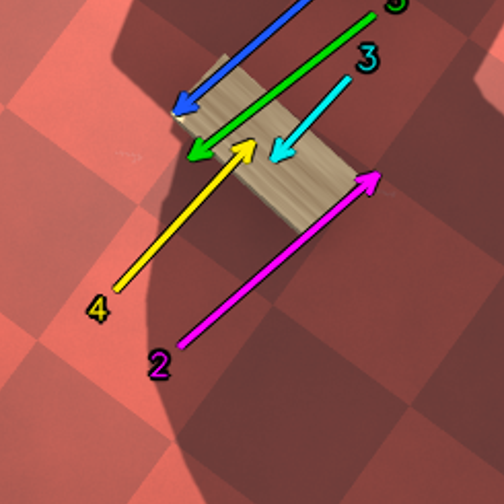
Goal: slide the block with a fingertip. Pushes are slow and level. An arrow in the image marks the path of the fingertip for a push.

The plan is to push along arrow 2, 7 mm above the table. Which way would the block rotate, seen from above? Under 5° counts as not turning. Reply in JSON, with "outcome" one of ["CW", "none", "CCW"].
{"outcome": "CCW"}
